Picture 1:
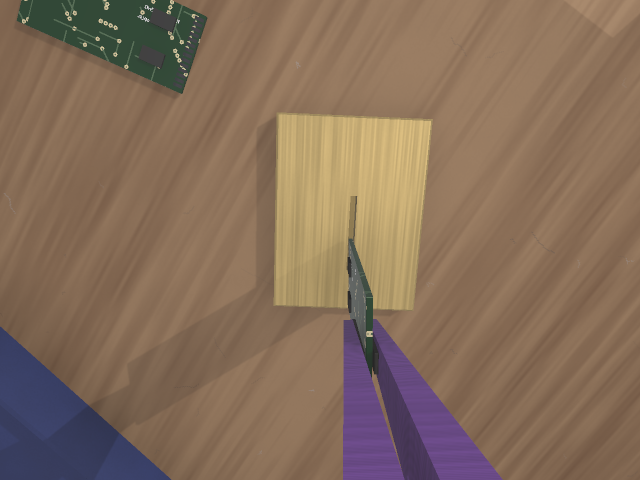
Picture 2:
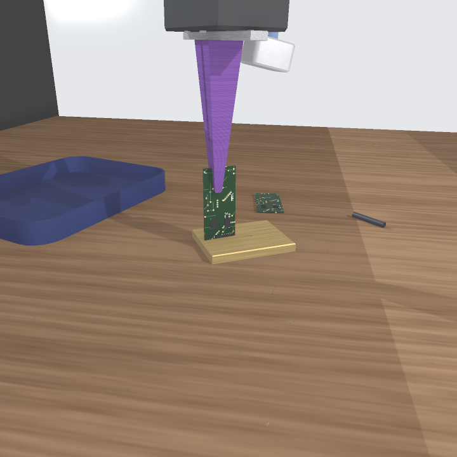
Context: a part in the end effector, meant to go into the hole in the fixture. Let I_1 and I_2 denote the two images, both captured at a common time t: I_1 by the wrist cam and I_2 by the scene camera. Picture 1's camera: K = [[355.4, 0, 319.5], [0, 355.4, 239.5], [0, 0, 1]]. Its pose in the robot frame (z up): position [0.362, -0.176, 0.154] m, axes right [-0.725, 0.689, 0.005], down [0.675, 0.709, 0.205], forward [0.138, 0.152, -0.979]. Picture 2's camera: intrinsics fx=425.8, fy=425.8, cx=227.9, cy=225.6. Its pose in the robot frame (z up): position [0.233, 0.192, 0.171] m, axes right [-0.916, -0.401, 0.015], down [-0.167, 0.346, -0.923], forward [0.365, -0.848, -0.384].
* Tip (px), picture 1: [350, 273]
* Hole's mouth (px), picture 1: [351, 233]
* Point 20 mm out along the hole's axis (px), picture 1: [356, 244]
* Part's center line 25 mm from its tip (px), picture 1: [355, 294]
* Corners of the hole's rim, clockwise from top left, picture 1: [350, 195], [357, 196], [352, 270], [346, 269]
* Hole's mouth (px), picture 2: [236, 237]
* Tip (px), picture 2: [219, 237]
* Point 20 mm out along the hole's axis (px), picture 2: [236, 217]
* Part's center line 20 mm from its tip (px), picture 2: [219, 217]
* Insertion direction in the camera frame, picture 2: [-0.01, 0.92, 0.38]
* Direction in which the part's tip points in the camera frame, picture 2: [0.00, 0.93, 0.37]
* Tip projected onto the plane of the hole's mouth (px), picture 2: [219, 240]
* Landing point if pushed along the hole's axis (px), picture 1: [349, 271]
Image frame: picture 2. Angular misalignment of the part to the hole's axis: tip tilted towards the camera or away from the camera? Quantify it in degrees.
1° towards
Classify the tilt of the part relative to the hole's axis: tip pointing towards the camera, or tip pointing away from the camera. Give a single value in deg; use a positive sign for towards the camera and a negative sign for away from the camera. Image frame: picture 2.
1
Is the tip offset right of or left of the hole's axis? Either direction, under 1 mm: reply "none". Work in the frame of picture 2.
Left
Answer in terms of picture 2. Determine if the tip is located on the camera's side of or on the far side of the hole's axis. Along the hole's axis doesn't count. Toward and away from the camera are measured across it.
Camera's side
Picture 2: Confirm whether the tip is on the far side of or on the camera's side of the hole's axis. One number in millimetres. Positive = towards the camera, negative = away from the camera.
6.1
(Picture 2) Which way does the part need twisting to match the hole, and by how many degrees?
Clockwise, 3°
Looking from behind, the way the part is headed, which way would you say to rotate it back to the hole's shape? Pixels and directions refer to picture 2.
Clockwise.
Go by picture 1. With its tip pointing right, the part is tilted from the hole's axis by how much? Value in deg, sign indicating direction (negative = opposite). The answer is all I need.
1
